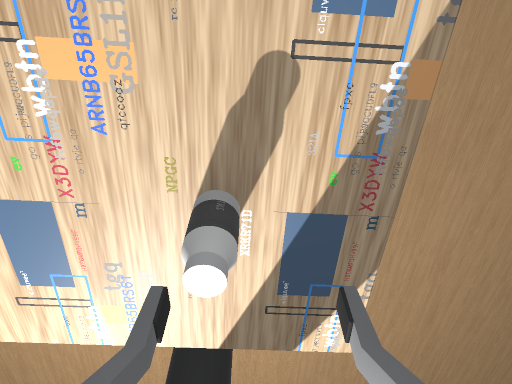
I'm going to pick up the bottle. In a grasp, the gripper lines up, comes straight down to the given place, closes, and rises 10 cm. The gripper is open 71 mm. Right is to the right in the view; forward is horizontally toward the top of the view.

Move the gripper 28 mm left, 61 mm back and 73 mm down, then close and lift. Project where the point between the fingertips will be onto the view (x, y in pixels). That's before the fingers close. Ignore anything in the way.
(214, 277)

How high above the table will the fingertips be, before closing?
62 mm

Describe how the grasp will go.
It slips out of the fingers as they lift.

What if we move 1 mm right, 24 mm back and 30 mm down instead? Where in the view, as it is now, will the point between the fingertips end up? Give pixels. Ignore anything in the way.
(255, 286)

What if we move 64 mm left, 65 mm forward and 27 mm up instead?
(3, 197)

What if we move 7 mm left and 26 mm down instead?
(238, 255)

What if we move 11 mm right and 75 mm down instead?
(271, 202)
